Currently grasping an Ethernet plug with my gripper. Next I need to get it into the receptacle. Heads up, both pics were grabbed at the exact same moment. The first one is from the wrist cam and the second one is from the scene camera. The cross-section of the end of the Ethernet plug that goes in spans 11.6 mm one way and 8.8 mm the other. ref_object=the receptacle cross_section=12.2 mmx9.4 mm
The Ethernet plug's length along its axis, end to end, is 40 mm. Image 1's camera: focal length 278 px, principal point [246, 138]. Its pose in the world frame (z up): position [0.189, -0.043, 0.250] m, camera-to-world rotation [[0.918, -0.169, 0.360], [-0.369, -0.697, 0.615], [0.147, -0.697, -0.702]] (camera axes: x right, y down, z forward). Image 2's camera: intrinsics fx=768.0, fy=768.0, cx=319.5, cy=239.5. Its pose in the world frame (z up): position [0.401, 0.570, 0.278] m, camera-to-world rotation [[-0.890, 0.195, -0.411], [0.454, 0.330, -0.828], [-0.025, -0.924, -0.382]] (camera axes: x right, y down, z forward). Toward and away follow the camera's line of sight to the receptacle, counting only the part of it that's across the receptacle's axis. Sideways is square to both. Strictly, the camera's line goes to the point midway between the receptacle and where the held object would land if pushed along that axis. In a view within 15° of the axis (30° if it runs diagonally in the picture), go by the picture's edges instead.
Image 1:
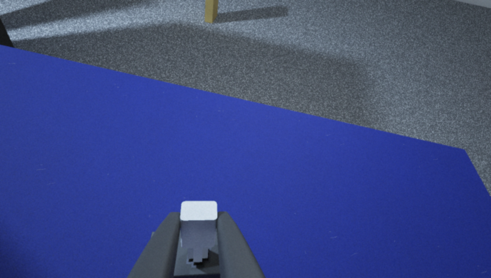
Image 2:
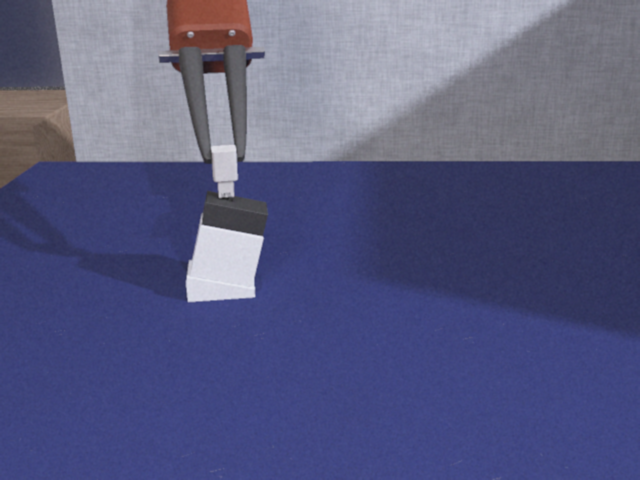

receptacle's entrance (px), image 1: [199, 255]
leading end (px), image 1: [197, 253]
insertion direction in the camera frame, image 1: [0.12, 0.70, 0.71]
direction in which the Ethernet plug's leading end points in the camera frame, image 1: [-0.12, 0.80, 0.59]
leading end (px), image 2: [226, 195]
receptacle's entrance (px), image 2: [225, 198]
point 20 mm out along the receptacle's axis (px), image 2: [230, 174]
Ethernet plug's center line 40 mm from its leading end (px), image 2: [223, 148]
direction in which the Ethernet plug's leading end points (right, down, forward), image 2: [-0.01, 0.86, 0.51]
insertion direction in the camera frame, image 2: [-0.24, 0.91, 0.34]
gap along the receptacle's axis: 2.8 mm
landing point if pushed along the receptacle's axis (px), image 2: [225, 198]
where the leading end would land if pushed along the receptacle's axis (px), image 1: [198, 255]
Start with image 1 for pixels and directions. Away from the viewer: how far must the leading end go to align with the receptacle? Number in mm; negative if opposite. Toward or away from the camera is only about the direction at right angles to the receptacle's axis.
0.0
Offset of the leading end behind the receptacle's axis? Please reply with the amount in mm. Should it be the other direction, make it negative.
0.0
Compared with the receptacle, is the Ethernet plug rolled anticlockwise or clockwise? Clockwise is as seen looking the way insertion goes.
anticlockwise
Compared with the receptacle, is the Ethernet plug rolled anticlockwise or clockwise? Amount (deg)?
anticlockwise, 6°
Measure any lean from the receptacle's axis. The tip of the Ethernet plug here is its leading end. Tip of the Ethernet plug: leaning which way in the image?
Left
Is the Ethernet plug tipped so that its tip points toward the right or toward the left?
Its tip points toward the left.
